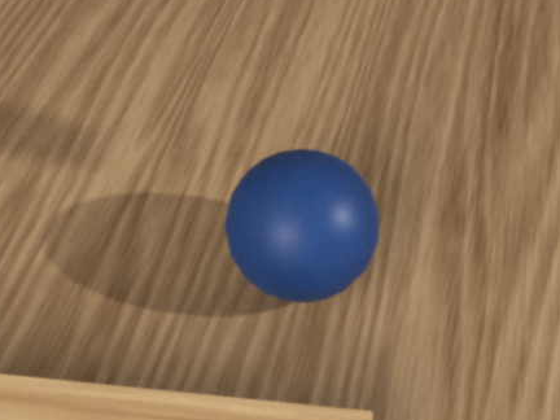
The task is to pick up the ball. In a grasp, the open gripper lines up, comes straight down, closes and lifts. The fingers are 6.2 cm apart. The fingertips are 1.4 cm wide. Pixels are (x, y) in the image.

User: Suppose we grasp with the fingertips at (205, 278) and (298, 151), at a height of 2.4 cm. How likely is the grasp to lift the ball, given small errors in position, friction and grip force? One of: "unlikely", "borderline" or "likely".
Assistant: borderline
